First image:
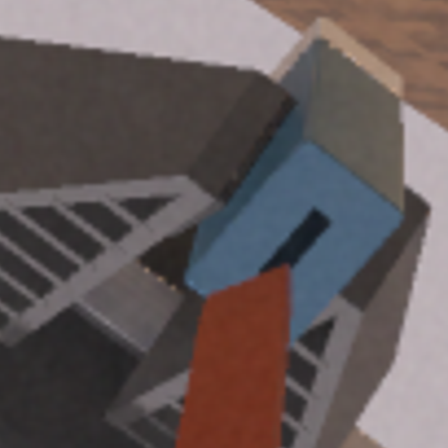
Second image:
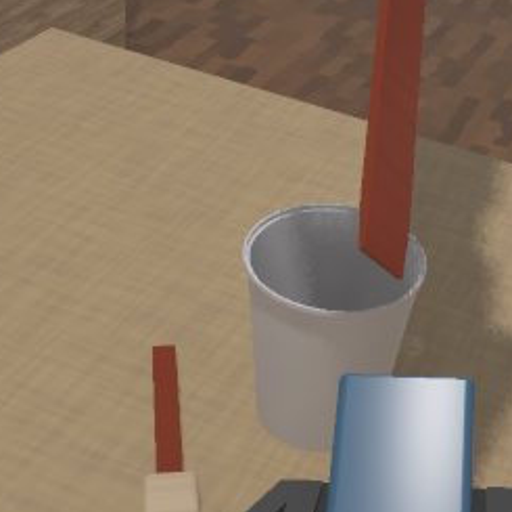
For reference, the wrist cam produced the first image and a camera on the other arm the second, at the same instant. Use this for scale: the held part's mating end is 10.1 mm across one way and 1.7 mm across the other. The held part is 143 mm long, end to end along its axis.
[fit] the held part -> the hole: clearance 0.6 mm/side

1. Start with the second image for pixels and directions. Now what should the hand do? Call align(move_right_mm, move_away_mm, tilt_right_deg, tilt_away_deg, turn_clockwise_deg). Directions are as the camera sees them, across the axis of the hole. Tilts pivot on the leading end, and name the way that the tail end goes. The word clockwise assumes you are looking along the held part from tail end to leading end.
align(5.3, -0.5, 0, -1, -28)
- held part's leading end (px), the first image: [249, 282]
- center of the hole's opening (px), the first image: [294, 248]
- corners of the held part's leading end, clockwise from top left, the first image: [208, 294], [288, 263], [291, 270], [211, 301]
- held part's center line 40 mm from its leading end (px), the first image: [228, 433]
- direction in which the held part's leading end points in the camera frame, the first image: [0.06, -0.30, 0.95]
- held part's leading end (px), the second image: [381, 264]
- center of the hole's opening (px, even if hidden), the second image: [411, 409]
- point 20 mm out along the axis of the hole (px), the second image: [420, 264]
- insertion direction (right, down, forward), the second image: [-0.05, 0.85, -0.52]
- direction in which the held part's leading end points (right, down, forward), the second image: [-0.05, 0.84, -0.54]
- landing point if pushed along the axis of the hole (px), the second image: [369, 408]
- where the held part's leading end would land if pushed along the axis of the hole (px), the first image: [260, 221]
